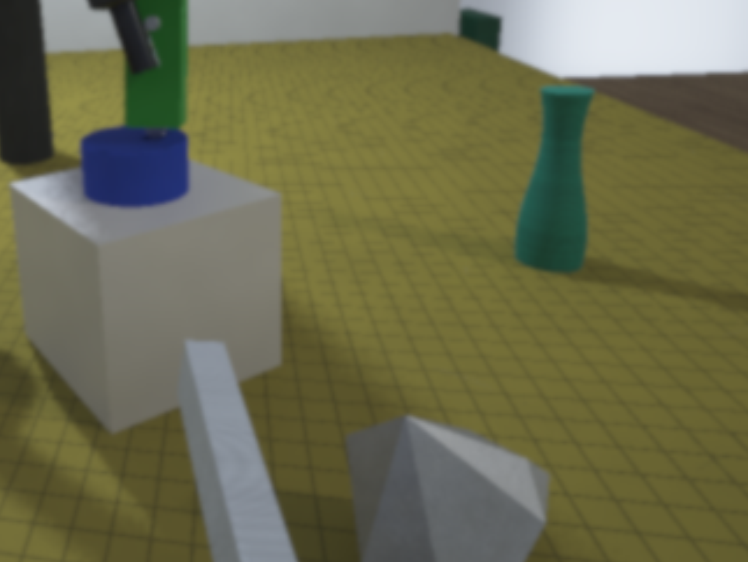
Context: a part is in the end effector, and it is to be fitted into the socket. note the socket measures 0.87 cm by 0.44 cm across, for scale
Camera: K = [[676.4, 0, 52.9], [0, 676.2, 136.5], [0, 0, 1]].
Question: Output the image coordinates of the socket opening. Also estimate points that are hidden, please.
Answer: (154, 136)

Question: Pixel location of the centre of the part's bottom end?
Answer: (156, 138)

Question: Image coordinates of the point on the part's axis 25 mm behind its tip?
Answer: (156, 76)

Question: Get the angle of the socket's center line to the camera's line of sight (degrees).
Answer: 75

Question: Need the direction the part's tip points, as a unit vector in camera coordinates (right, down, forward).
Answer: [0.02, 0.99, 0.16]

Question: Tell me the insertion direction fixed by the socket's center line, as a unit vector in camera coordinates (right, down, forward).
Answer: [0.08, 0.96, 0.26]

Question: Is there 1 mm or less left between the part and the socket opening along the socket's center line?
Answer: yes

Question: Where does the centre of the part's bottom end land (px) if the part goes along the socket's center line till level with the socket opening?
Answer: (156, 139)

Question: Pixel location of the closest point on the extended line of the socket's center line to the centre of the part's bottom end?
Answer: (153, 136)

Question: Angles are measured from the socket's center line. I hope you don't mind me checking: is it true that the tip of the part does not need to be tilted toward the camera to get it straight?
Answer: Yes

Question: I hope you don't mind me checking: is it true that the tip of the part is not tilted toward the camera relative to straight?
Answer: No

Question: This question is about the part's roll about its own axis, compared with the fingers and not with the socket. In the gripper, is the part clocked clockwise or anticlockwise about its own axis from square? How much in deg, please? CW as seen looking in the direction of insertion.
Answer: Hard to tell from this view: probably between 32° clockwise and 20° anticlockwise. I'd look again from closer, or from another side.

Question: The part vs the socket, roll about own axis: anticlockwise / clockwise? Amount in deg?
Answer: Can't tell exactly from this view: probably between 81° clockwise and 30° clockwise. I'd look again from closer, or from another side.

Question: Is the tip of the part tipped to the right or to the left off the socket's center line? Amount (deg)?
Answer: 3° left

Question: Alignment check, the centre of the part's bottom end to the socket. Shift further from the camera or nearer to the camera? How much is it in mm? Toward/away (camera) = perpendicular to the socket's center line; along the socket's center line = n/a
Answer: Can't tell exactly from this view: probably between 6.0 mm nearer and 9.0 mm further. I'd look again from closer, or from another side.
